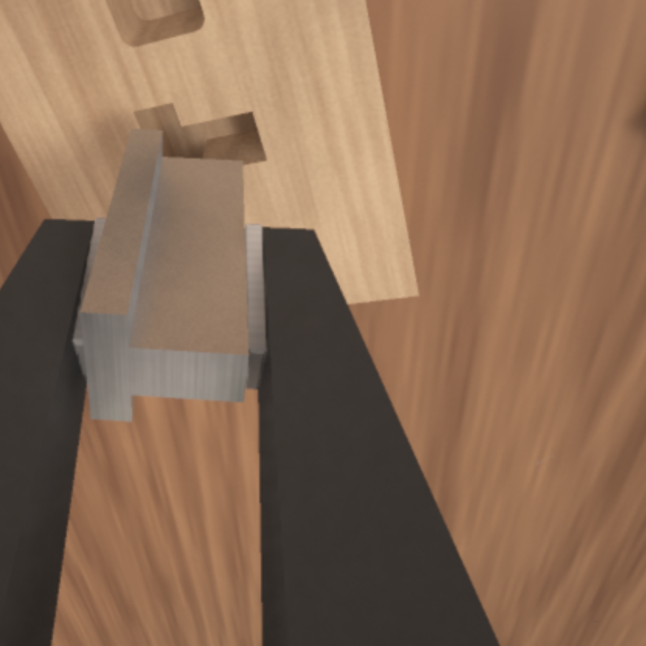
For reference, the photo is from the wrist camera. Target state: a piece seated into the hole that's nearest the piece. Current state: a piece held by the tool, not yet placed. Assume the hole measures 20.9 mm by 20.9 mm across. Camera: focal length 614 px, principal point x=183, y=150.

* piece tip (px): x=186, y=178
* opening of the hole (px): x=205, y=147
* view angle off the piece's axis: 34°
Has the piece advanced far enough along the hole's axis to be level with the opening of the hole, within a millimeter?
no
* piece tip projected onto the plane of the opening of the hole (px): x=195, y=142
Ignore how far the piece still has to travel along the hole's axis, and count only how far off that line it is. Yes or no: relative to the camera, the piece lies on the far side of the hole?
No
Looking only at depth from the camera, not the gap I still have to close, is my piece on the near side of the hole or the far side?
It's on the near side.
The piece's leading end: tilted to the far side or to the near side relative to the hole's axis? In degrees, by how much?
2° to the far side
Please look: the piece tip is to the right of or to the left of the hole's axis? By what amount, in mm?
2.0 mm left
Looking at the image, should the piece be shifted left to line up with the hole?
No
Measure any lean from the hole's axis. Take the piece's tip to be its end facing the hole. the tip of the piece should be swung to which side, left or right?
right
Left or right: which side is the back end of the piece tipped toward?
Right
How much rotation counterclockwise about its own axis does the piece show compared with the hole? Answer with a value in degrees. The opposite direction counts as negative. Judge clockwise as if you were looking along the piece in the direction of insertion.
-19
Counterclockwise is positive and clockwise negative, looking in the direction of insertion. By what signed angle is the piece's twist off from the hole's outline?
-19°
